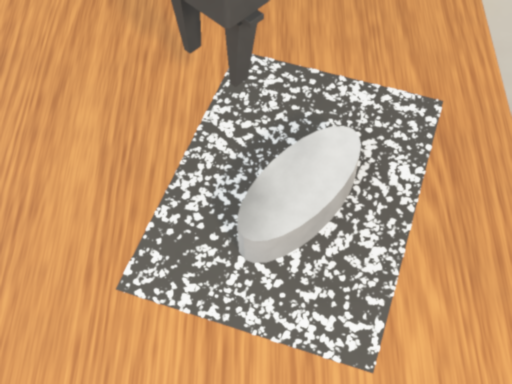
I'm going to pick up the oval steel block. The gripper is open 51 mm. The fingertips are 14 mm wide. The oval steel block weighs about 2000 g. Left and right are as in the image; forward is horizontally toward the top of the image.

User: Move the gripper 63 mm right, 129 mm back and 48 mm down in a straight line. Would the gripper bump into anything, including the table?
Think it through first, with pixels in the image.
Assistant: Path of the gripper's tip: (215, 64) to (290, 219)
Height above the table: 79 mm to 31 mm
After 136 mm, a finger hits the oval steel block at (304, 223).
Answer: Yes.
